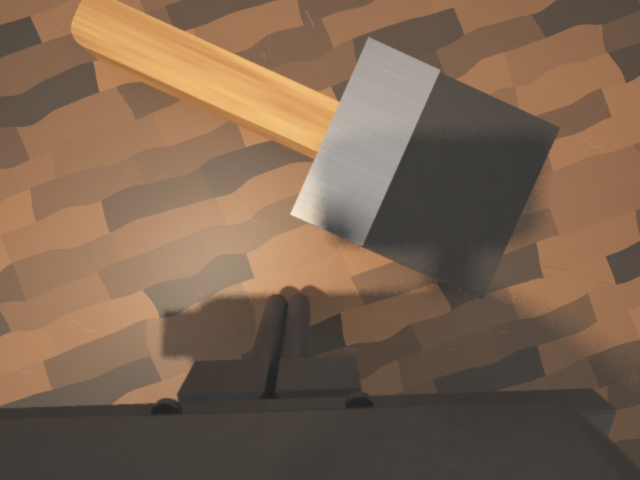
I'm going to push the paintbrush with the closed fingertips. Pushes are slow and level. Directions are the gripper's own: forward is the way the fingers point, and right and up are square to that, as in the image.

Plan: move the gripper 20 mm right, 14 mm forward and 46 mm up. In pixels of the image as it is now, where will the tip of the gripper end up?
[341, 173]

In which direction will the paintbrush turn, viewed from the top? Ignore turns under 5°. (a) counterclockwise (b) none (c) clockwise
b
